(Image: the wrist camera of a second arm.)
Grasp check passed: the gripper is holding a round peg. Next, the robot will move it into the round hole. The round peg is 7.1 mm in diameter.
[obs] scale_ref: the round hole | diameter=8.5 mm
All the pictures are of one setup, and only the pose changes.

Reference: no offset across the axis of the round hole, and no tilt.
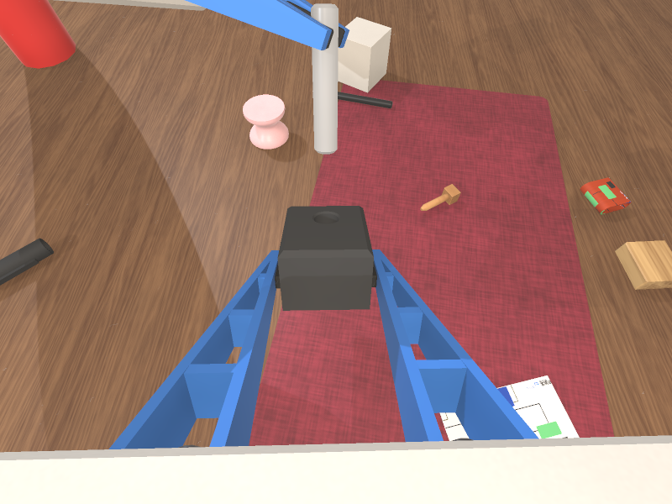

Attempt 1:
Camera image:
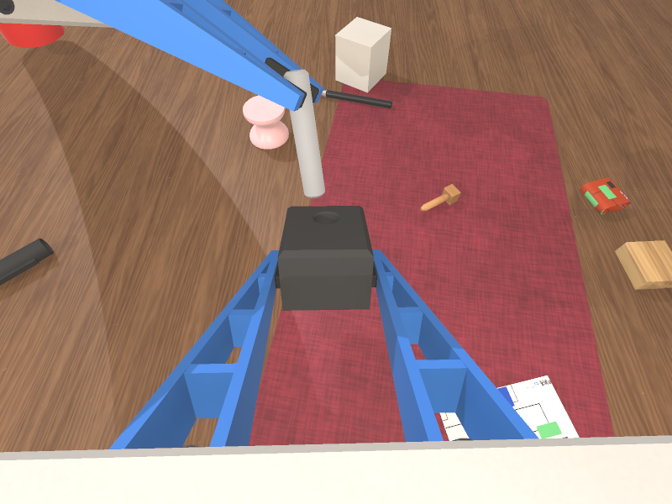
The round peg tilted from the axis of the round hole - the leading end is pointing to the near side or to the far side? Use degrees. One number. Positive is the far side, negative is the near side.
-1
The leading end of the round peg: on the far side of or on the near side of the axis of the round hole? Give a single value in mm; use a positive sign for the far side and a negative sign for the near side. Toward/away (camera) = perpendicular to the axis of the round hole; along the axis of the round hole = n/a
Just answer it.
1.4
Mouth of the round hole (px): (326, 217)
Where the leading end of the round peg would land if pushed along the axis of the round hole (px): (315, 215)

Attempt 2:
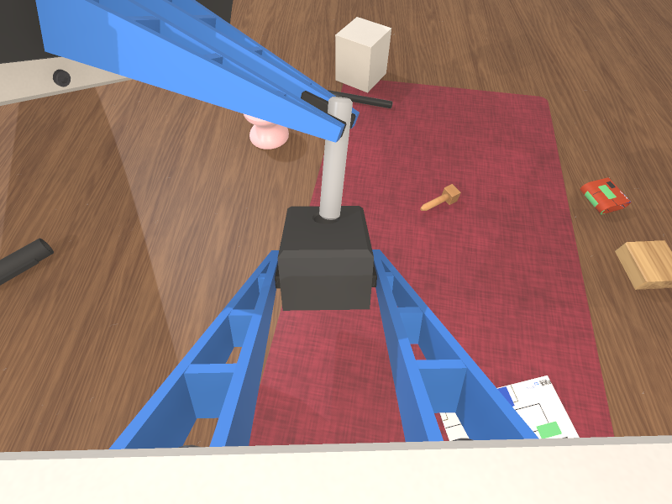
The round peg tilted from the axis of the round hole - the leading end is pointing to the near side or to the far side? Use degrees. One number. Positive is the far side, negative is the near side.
-4
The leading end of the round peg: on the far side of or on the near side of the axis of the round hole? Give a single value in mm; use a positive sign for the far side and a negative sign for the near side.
-1.1
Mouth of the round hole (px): (326, 217)
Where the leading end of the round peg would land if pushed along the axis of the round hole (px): (329, 218)
